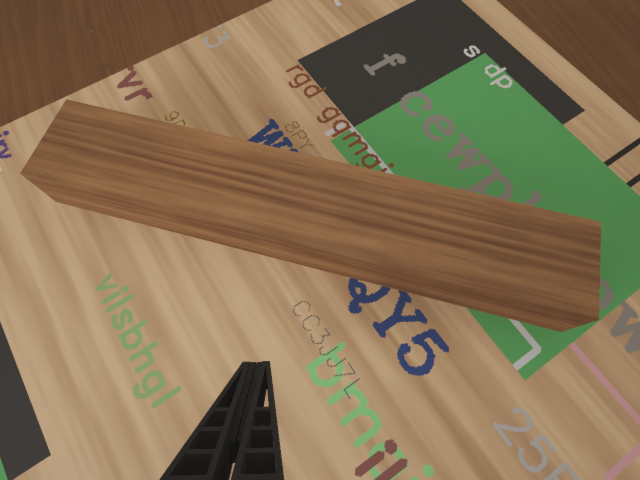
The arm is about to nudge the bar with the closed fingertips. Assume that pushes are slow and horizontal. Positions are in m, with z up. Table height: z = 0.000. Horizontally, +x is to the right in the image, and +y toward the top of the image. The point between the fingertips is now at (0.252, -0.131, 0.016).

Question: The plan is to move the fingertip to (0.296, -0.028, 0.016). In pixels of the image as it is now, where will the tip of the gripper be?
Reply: (369, 131)

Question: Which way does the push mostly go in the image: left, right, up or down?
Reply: up

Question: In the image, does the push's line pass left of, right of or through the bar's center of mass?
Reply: Right of it

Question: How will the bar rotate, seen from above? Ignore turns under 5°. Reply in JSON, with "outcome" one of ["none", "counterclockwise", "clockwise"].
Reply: {"outcome": "counterclockwise"}
